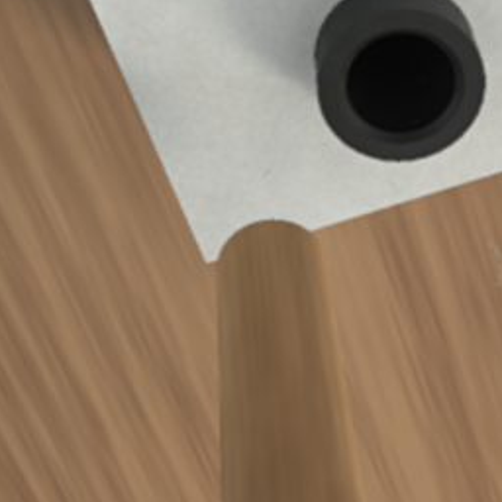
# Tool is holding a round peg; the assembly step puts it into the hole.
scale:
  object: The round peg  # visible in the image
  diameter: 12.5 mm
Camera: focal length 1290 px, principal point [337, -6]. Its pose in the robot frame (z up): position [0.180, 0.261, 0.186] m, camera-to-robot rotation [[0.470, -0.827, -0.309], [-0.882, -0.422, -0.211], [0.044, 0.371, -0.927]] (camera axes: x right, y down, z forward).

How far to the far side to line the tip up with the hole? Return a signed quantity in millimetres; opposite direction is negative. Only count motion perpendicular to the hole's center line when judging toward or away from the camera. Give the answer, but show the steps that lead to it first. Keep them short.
Tip at [271, 263], hole at [401, 87]
Gap along the axis ≈ 5.7 mm
Pushed straight in, it lands at [271, 235]
Its miss has a component of 136.2 px to the far side
Scale that way ≈ 7.55 px/mm
Offset = 136.2 / 7.55 = 18.0 mm
So: -18.0
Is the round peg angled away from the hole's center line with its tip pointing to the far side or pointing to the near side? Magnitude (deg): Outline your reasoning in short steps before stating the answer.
If it were straight, the round peg would be seen about 34° from end-on
It's seen about 34° from end-on
Its back end leans 34 - 34 = 0°
So: 0°
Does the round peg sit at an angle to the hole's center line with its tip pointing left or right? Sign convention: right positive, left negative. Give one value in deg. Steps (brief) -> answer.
Tip at [271, 263]
30 mm back along its center line: [287, 444]
If it were straight, that would be at [270, 444]
The difference has a component of 17.2 px right
At about 10.74 px/mm, that's 17.2 / 10.74 = 1.6 mm
Its back end leans asin(1.6 / 30) = 3° that way, so its tip points left
So: -3
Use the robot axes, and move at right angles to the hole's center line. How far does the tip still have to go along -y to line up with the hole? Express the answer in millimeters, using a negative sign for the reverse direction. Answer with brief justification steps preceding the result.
Move right ≈ 16.6 mm, along [0.54, -0.84, 0.00]
Move to the far side ≈ -18.0 mm, along [-0.84, -0.54, 0.00]
y: 16.6 × -0.84 + -18.0 × -0.54 = -4.2 mm
So: +4.2
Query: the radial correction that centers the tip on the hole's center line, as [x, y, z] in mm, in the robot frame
[24.1, -4.4, 0.0]
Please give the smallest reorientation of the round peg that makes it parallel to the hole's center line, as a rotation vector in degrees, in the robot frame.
[-3, -1, 0]
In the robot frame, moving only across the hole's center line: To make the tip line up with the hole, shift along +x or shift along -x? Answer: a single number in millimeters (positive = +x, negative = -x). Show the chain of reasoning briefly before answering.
Move right ≈ 16.6 mm, along [0.54, -0.84, 0.00]
Move to the far side ≈ -18.0 mm, along [-0.84, -0.54, 0.00]
x: 16.6 × 0.54 + -18.0 × -0.84 = 24.1 mm
So: +24.1
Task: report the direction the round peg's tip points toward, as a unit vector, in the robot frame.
[-0.02, 0.05, -1.00]
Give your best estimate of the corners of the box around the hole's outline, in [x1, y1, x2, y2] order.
[345, 36, 457, 137]
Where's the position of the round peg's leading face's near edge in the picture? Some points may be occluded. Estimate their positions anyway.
[266, 221]
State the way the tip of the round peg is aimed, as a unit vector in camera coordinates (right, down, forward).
[-0.10, -0.37, 0.92]
